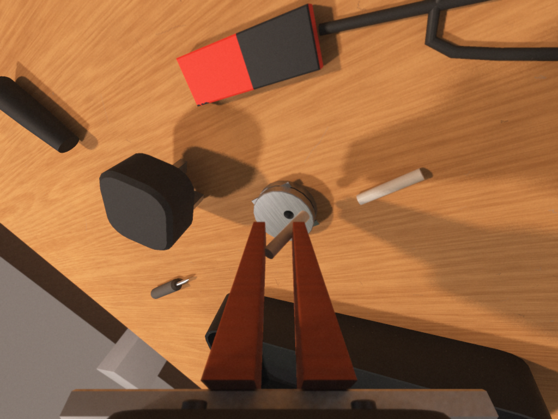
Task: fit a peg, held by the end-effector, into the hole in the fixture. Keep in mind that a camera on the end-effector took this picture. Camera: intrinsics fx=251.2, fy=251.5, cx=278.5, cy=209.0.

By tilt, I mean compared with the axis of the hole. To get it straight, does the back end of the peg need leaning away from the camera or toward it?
Toward the camera
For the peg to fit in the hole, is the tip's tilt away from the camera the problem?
No
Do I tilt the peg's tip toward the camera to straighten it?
No.
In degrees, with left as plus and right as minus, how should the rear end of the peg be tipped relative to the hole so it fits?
-18°
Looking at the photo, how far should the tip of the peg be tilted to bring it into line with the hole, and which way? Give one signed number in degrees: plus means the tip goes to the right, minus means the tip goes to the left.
-18°
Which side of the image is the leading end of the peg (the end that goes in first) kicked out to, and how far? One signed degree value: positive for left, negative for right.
-18°
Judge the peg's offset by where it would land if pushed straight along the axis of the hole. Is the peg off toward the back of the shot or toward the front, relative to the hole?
Toward the front
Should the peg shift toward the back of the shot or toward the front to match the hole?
Toward the back
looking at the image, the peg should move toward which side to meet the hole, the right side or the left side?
the left side
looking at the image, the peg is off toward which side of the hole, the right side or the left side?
the right side
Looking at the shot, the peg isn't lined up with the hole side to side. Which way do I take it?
Left
